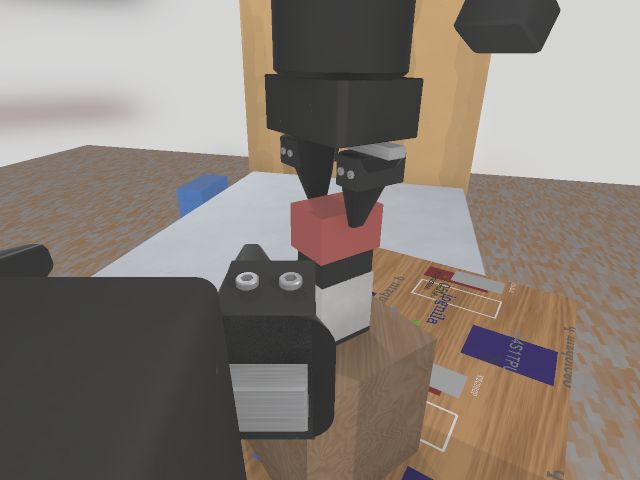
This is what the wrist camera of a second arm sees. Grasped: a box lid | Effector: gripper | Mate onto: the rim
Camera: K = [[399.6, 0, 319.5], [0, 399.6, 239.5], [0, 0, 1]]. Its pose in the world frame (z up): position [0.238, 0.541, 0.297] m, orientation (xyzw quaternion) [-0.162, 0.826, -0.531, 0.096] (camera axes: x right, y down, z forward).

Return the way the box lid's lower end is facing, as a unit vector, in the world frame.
[0.00, 0.00, -1.00]
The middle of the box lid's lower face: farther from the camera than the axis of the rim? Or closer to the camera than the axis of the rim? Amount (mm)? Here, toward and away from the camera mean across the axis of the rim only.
Closer, 0.2 mm
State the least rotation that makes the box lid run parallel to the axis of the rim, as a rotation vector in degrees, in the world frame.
[0, 0, 0]
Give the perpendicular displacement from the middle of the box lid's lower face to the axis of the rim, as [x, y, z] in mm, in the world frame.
[-0.2, -0.3, 0.0]
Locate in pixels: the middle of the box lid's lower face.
(335, 246)
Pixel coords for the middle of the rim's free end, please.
(335, 249)
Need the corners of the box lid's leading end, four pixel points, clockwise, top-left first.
(291, 245), (347, 230), (379, 247), (321, 266)
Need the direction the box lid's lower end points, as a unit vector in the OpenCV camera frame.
[-0.02, 0.91, 0.42]
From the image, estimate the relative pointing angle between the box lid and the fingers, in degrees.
0.2°
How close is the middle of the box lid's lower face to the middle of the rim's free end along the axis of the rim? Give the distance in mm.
2.0 mm
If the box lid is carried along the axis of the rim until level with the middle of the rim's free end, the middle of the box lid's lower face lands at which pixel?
(335, 249)
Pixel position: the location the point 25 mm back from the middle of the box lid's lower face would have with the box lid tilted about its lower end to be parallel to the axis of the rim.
(336, 210)
